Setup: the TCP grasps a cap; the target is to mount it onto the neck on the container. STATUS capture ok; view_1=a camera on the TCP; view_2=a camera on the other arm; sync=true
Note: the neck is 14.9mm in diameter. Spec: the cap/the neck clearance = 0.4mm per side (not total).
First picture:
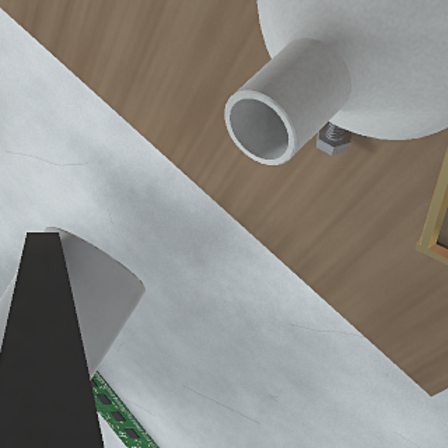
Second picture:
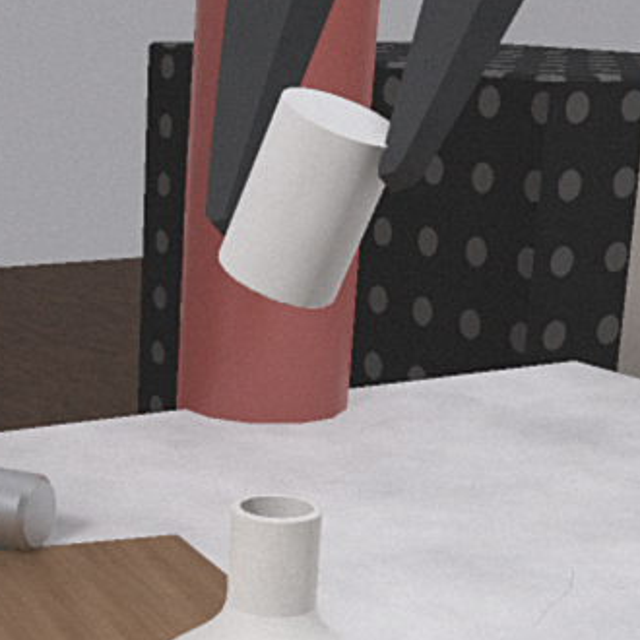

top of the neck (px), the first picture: (258, 129)
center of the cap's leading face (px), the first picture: (96, 259)
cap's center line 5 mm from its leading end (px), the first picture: (79, 285)
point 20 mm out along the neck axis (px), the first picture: (186, 198)
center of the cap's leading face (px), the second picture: (276, 277)
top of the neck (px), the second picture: (276, 507)
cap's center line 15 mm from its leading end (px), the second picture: (312, 191)
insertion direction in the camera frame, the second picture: [-0.02, 0.96, 0.29]
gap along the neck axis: 38.6 mm
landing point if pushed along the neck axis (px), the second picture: (263, 512)
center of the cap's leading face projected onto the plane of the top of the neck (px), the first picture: (240, 123)

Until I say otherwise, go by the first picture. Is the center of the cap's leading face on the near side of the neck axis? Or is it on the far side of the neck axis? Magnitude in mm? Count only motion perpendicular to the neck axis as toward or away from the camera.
2.6 mm to the far side

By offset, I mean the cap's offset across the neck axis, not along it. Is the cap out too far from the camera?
Yes

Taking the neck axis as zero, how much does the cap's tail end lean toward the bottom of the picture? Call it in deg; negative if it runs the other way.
14

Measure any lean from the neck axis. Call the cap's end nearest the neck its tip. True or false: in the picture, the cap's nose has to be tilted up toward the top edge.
False

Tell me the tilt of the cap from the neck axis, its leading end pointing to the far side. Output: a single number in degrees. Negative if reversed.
-17

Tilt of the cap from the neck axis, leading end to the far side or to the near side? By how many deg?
17° to the near side
